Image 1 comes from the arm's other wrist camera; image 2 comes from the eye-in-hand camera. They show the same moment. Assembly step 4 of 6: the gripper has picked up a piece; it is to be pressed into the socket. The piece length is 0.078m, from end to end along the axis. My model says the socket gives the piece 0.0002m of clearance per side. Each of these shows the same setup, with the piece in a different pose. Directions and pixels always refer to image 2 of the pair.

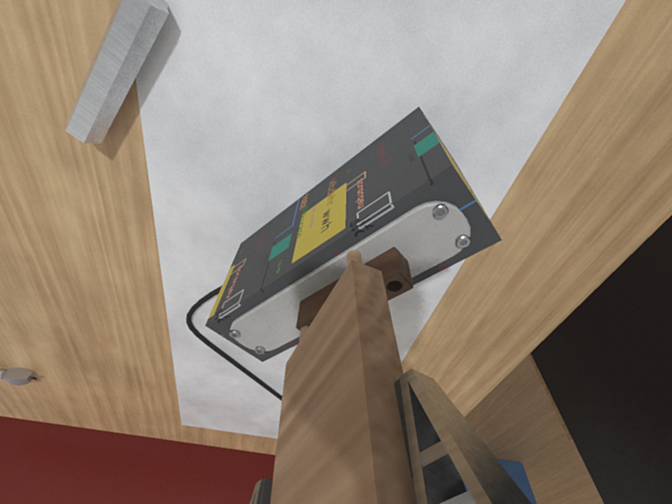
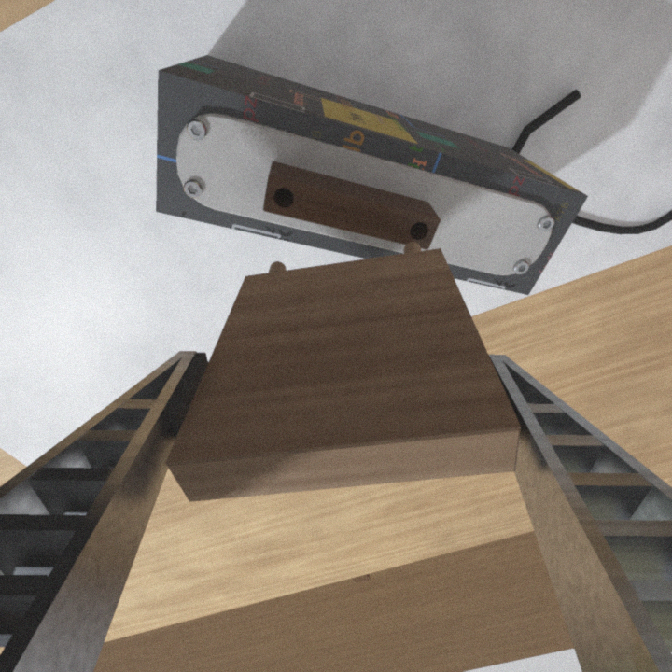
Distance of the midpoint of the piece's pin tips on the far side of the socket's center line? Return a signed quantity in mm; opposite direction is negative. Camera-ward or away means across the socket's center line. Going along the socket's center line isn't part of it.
12.0

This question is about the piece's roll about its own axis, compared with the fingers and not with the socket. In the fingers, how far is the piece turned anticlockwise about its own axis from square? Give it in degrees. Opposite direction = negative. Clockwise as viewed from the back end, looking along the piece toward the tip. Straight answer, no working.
10

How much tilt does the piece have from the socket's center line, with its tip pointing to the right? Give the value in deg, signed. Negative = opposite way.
4
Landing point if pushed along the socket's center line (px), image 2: (343, 255)

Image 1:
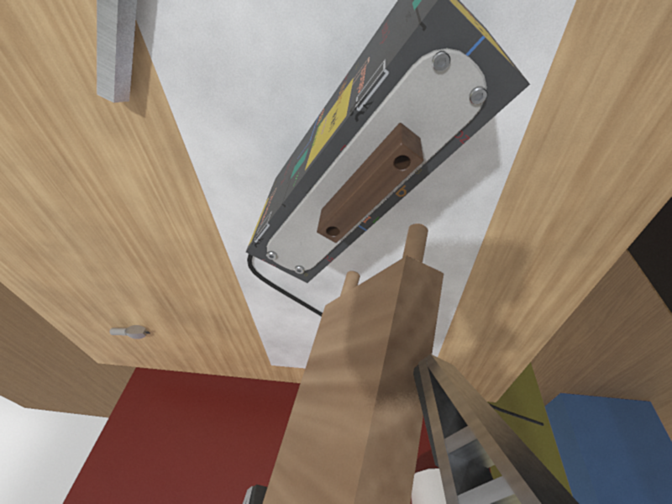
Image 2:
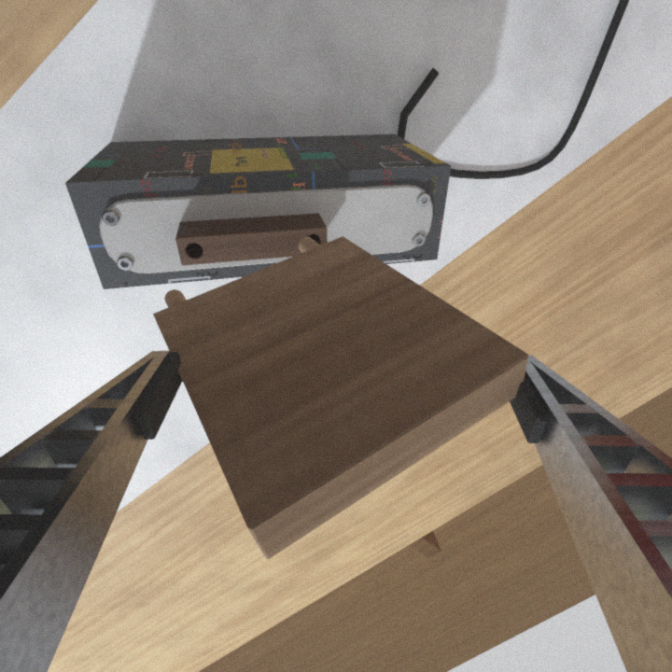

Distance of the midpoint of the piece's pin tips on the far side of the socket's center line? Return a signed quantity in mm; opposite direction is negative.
-4.8

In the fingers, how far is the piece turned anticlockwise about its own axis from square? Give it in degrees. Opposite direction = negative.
10

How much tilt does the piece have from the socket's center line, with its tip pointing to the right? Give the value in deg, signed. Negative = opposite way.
-18
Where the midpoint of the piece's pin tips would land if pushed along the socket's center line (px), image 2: (240, 234)

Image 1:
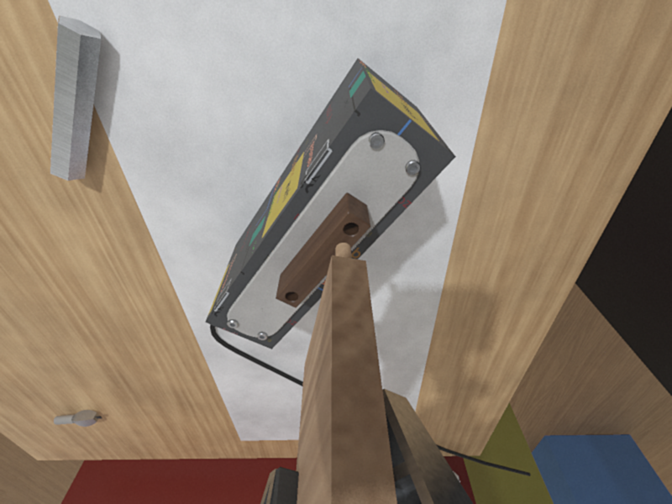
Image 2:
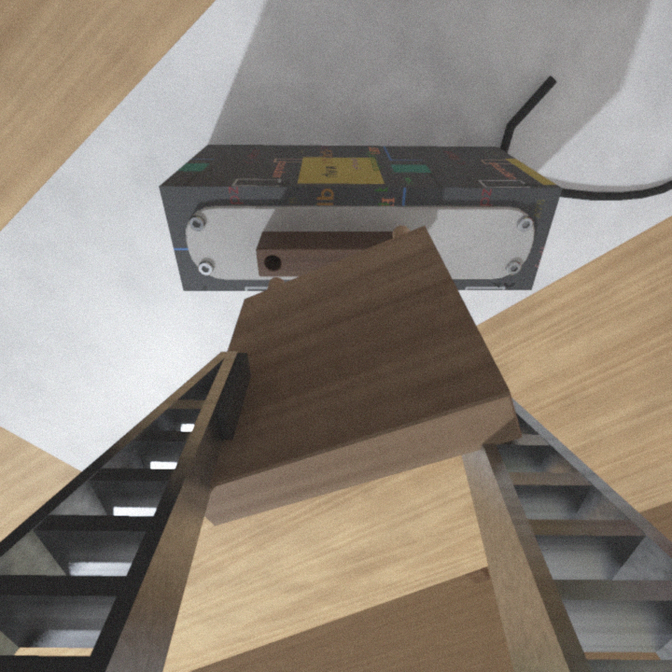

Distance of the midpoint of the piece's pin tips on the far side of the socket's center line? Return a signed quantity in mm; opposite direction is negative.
-6.1

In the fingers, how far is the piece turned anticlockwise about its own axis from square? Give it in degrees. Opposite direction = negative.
24

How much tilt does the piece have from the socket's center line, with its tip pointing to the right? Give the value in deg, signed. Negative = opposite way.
0
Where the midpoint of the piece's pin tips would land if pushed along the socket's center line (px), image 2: (336, 245)

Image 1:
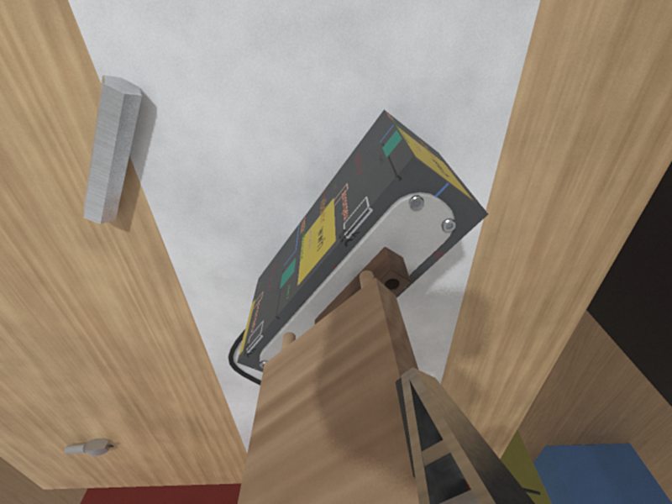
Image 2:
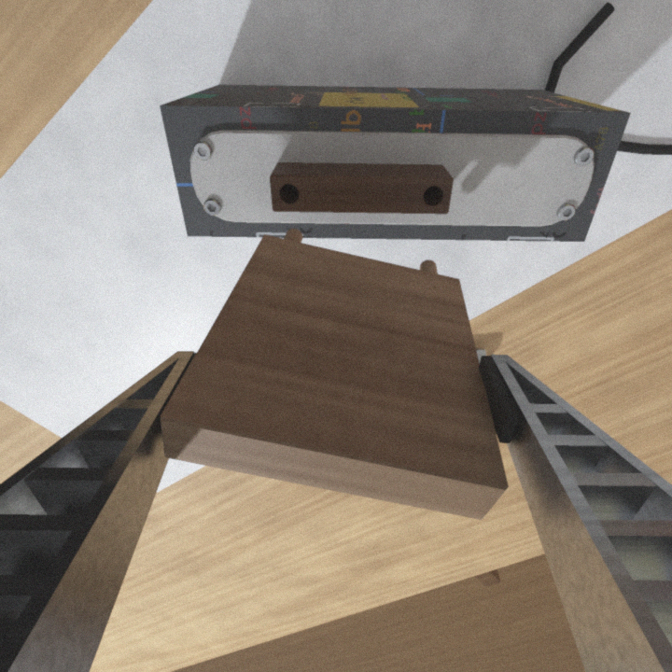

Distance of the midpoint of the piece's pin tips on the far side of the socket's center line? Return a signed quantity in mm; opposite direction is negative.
15.8

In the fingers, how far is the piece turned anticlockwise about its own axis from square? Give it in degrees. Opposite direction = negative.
-11

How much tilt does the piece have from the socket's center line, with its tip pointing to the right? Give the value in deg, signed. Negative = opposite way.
5
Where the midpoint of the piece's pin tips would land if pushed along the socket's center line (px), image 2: (361, 247)

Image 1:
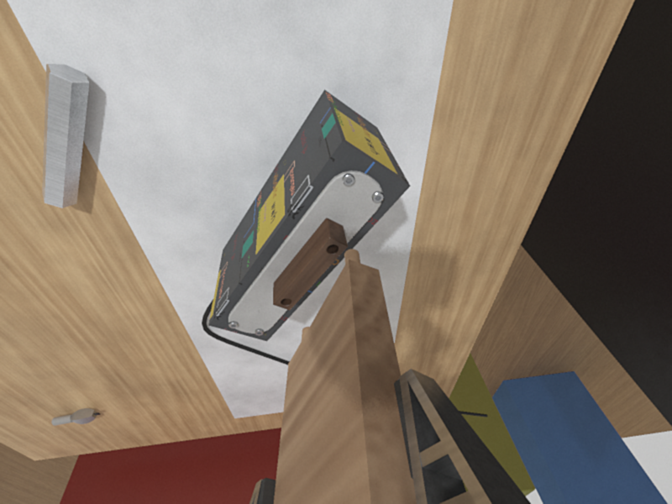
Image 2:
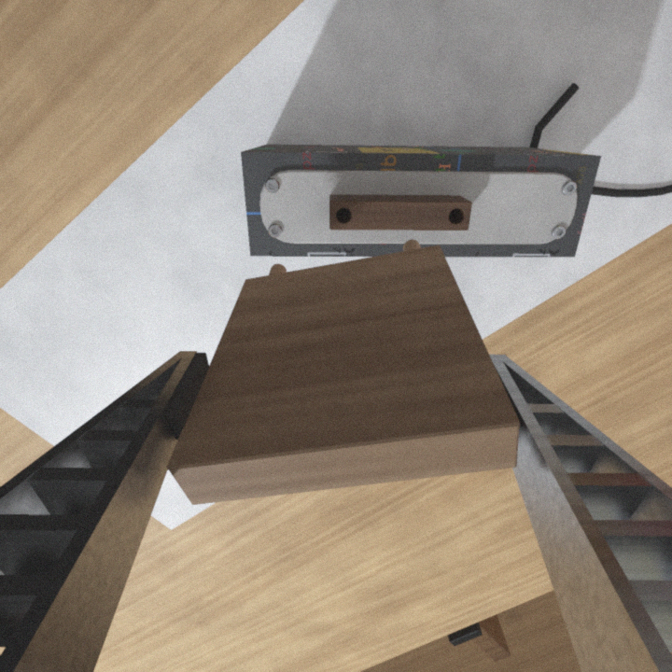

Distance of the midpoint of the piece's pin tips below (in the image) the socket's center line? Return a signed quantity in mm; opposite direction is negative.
7.0

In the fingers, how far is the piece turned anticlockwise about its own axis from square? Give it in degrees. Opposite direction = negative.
12

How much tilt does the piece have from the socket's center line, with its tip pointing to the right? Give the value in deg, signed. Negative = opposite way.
2
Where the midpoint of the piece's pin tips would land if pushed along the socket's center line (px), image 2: (341, 235)
